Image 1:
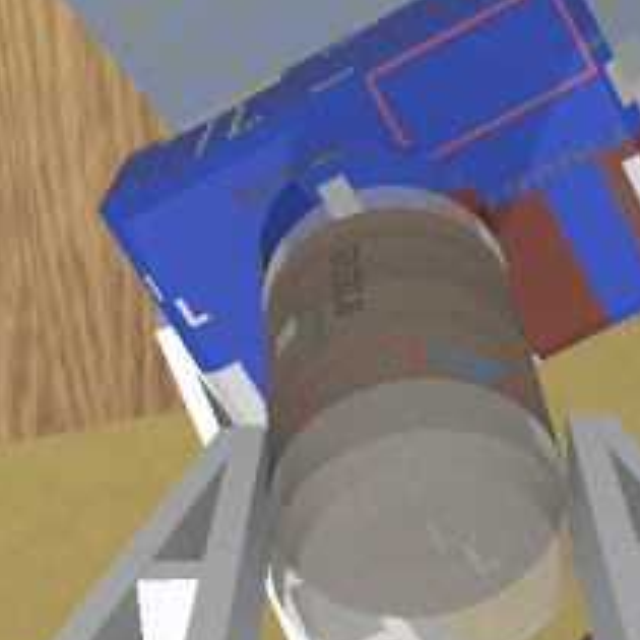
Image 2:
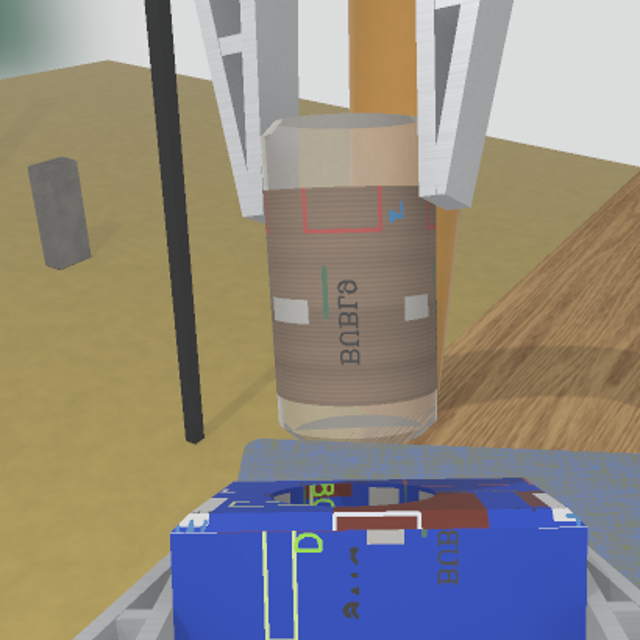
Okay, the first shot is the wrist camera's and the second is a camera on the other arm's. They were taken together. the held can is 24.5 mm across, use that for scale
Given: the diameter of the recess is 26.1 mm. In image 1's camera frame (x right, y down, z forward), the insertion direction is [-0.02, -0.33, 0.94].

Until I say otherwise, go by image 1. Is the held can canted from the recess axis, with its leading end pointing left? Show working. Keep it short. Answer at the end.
Leading end at [385, 285]
30 mm back along its center line: [412, 461]
If it were straight, that would be at [384, 407]
The difference has a component of 28.2 px right
At about 11.86 px/mm, that's 28.2 / 11.86 = 2.4 mm
Its rear end leans asin(2.4 / 30) = 5° that way, so its leading end points left
Answer: yes
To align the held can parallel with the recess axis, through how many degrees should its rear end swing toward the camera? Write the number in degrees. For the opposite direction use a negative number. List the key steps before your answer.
Leading end at [385, 285]
30 mm back along its center line: [412, 461]
If it were straight, that would be at [384, 407]
The difference has a component of 56.4 px away from the camera
At about 10.78 px/mm, that's 56.4 / 10.78 = 5.2 mm
Its rear end leans asin(5.2 / 30) = 10° that way, so its leading end points toward the camera
Answer: +10
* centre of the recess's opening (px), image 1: [379, 262]
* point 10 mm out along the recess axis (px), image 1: [378, 294]
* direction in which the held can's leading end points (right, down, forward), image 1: [-0.10, -0.49, 0.86]
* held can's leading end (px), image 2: [358, 430]
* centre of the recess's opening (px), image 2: [353, 493]
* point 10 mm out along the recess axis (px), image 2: [352, 429]
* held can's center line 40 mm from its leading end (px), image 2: [348, 157]
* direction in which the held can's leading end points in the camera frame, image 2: [0.03, 0.95, 0.30]
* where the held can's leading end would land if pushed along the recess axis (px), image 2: [359, 492]
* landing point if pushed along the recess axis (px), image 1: [385, 254]
